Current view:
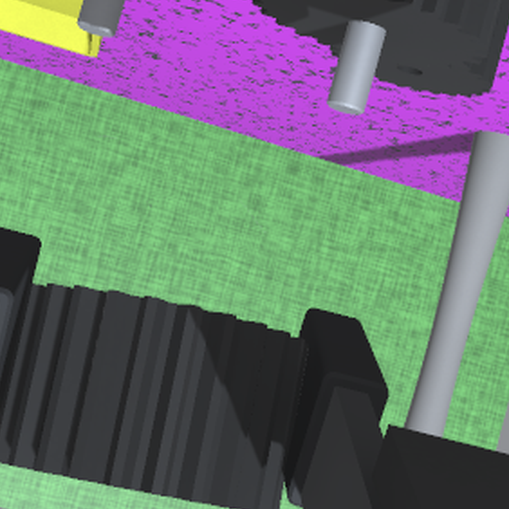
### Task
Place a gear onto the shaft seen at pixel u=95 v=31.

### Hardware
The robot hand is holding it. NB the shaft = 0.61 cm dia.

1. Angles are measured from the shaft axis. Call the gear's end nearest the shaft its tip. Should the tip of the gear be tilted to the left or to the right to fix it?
The tip should be tilted to the right.

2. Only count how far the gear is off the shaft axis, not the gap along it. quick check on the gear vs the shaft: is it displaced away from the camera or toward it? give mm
toward the camera, 26 mm

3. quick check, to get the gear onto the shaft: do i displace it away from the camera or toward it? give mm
away from the camera, 26 mm

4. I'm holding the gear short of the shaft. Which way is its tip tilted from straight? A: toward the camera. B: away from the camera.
B

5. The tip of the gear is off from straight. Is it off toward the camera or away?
away

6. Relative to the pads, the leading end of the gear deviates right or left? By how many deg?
2.5° left

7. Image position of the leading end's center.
x=164, y=318

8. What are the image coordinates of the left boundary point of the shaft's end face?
x=78, y=26

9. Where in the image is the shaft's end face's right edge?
x=112, y=36

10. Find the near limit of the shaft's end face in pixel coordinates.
x=95, y=27

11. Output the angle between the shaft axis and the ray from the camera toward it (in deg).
78.5

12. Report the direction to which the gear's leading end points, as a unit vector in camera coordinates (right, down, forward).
[0.19, -0.97, 0.17]

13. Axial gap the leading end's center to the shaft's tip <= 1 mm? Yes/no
No

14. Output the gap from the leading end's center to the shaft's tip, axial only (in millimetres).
39

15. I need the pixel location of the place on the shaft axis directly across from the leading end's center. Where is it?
x=23, y=279

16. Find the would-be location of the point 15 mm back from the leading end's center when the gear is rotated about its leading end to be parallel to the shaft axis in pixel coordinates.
x=133, y=429

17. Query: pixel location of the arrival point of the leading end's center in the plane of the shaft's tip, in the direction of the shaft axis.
x=244, y=35

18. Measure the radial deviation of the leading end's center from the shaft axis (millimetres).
33
